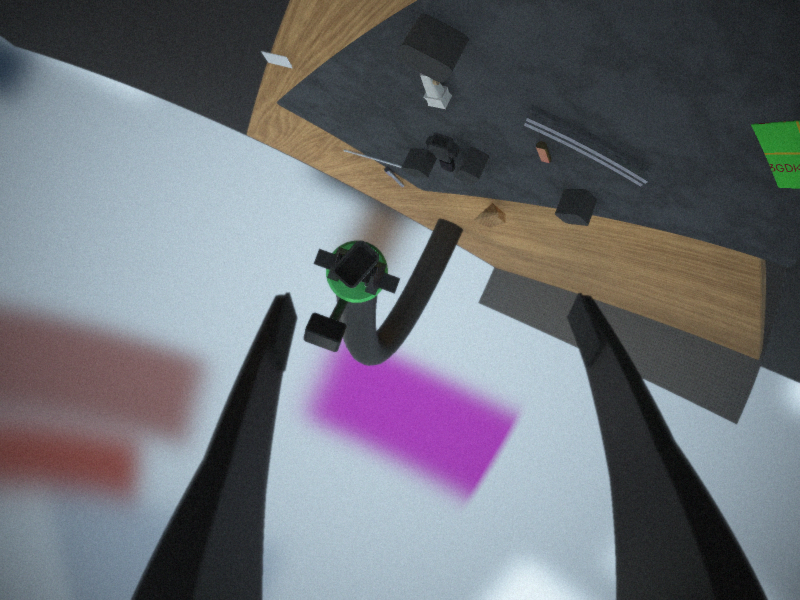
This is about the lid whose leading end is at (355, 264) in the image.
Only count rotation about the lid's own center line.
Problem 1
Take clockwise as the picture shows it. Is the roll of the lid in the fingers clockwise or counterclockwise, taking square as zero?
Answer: Clockwise

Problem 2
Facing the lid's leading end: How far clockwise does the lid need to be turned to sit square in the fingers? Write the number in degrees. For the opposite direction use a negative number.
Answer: -22

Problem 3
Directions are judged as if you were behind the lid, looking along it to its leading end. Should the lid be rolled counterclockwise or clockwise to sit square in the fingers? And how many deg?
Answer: Clockwise, 22°
